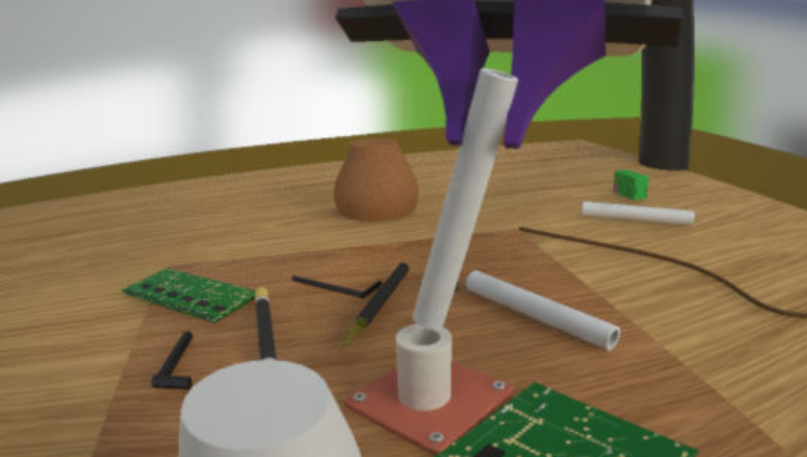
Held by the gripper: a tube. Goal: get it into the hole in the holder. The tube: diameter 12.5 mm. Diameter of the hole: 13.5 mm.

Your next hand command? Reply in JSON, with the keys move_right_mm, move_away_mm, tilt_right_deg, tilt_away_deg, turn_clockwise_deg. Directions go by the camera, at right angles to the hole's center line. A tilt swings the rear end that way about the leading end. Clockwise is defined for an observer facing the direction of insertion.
{"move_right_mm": -1.8, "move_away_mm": -0.1, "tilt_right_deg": -14, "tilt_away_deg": 7, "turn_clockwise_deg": 0}
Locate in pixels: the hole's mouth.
(423, 336)
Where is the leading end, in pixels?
(428, 319)
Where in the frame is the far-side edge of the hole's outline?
(423, 328)
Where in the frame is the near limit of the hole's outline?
(423, 345)
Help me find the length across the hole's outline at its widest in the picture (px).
34 px
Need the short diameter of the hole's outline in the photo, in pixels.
17 px
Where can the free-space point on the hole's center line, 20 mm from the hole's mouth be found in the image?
(422, 291)
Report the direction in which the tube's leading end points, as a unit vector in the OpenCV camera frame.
[-0.22, 0.87, 0.44]
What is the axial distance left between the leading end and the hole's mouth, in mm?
7.8 mm
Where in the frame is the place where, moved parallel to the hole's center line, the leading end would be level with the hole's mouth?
(428, 336)
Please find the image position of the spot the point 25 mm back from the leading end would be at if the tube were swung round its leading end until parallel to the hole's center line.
(427, 260)
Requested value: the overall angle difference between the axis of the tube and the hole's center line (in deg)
16°
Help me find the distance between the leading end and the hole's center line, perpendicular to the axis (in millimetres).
1.9 mm
